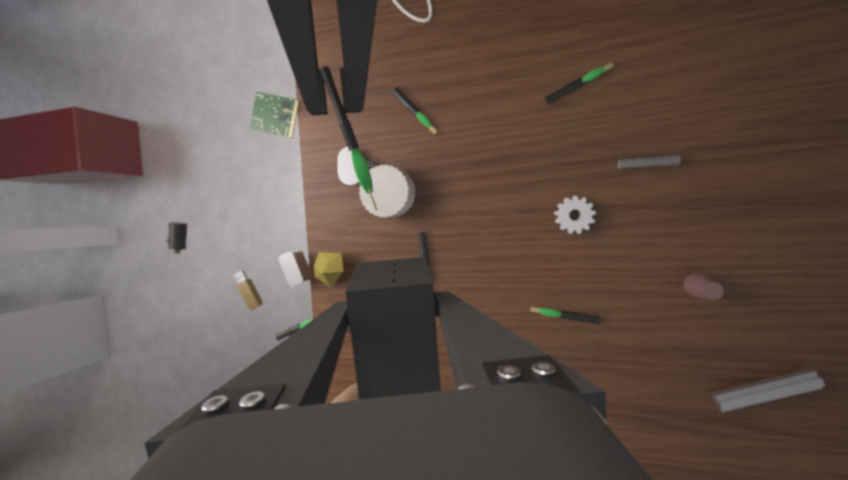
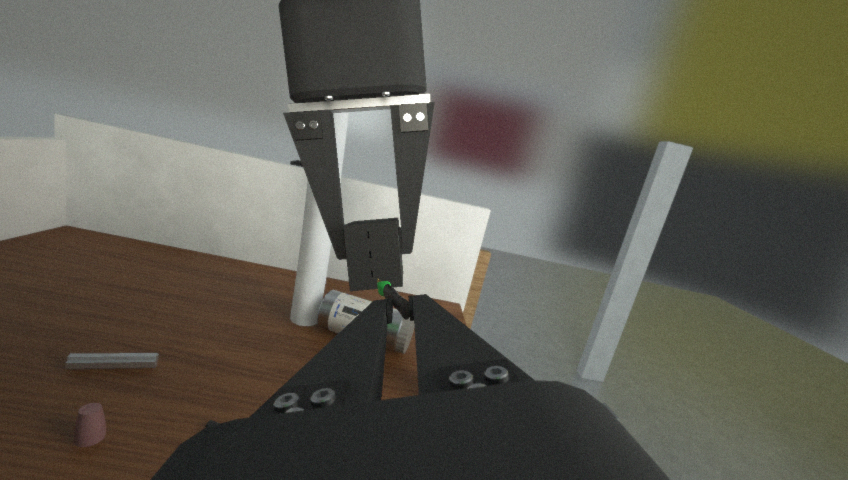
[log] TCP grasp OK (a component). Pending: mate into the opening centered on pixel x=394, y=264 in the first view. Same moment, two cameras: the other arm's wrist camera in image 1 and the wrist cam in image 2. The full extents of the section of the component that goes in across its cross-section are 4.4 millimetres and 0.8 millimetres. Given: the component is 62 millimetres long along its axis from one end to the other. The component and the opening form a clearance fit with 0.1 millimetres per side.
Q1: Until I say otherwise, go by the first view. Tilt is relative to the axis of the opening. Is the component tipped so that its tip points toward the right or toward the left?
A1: Its tip points toward the right.

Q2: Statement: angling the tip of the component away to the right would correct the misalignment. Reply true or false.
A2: false

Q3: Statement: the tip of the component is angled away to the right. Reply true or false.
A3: true

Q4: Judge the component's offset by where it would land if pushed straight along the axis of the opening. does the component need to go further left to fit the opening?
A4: no
